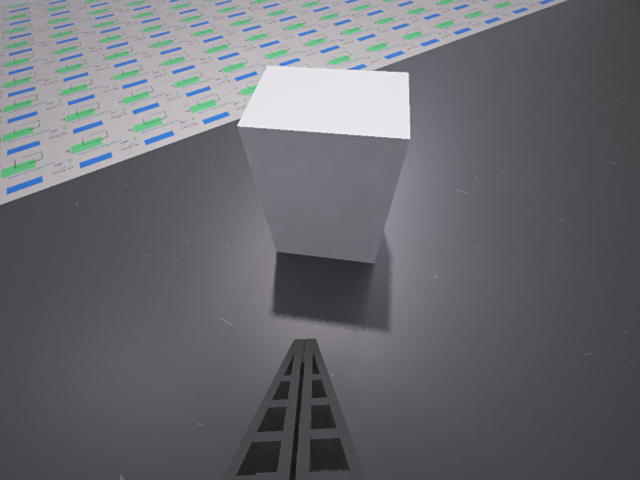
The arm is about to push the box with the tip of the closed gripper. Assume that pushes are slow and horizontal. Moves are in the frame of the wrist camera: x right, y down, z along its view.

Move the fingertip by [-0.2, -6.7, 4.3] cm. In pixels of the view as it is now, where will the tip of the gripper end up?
[305, 219]

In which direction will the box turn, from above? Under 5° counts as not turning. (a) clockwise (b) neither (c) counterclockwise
a

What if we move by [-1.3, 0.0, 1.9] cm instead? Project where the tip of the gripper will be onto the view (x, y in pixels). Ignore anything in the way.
[283, 333]

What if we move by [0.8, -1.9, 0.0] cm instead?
[321, 308]

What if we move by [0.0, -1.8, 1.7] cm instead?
[306, 302]
